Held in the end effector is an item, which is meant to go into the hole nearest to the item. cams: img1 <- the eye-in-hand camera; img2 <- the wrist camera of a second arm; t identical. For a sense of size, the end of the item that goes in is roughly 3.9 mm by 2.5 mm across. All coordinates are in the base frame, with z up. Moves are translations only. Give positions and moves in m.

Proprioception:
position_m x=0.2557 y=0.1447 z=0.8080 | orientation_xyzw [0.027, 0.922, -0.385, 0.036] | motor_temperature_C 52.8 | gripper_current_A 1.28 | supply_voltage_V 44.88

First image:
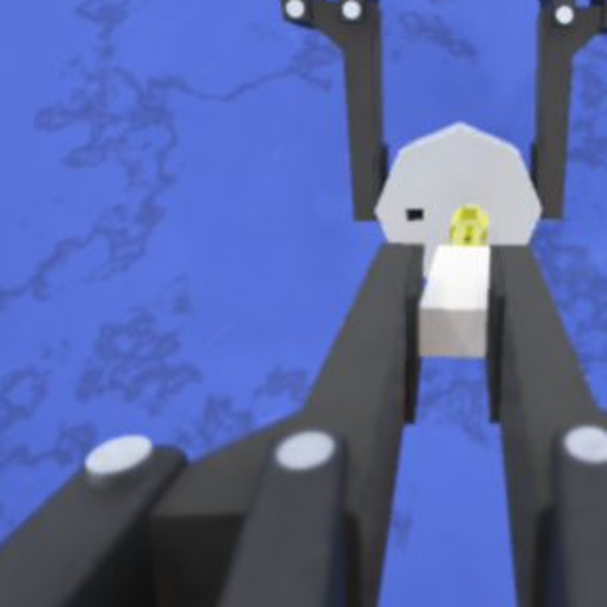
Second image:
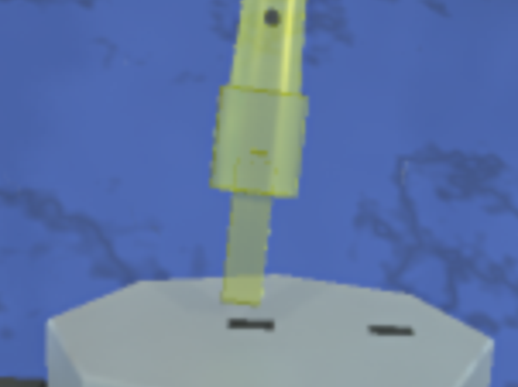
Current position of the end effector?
x=0.2557 y=0.1447 z=0.8080
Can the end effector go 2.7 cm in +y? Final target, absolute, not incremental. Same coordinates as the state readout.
x=0.2557 y=0.1717 z=0.8080
